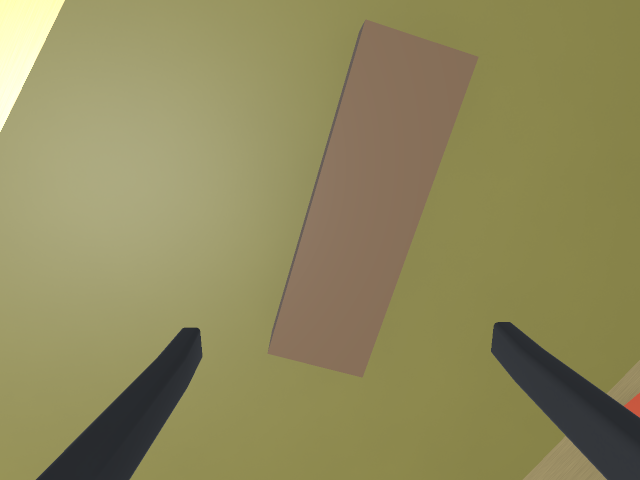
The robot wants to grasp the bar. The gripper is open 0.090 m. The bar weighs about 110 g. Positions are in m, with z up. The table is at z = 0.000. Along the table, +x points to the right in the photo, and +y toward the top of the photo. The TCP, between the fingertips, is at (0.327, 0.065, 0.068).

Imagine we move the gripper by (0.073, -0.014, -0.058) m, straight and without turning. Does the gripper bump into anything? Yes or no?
Yes
